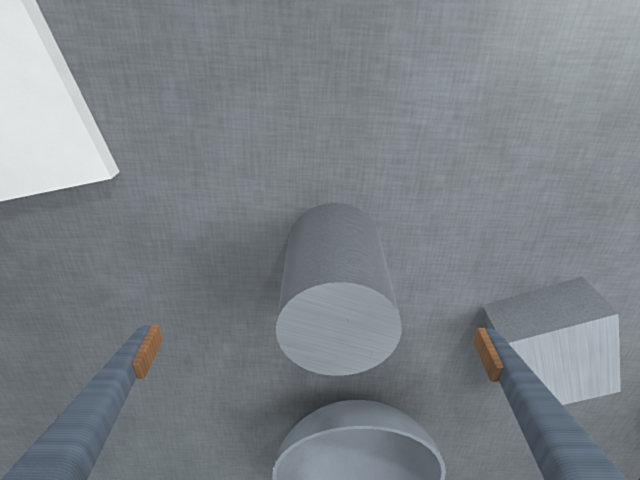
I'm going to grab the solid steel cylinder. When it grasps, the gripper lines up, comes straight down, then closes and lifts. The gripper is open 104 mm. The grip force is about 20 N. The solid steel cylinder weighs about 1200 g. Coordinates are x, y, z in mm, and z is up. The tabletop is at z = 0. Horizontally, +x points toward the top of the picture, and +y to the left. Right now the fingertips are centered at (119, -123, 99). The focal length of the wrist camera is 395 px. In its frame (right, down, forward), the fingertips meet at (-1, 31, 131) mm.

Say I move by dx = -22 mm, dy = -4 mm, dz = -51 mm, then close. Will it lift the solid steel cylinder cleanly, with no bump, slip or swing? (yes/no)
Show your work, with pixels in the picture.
Open fingertips: (217, 290) and (437, 292)
Their height above the table: 48 mm
Way in: clear.
The fingers overlap it by 24 mm from their tips.
Width at the pads: 53 mm
Once gripped, the pads press on it about 5° from head-on.
Weight: about 1200 g
Center of mass: (335, 281), 4 mm horizontally from the middle of where it's gripped
The pads can hold that.
Answer: yes

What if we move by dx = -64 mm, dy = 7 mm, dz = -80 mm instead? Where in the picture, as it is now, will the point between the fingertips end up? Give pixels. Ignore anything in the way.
(307, 316)

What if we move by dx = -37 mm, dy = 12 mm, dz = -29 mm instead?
(291, 346)

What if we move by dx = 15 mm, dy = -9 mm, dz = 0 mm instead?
(347, 298)

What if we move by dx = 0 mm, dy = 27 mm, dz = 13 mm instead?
(230, 363)
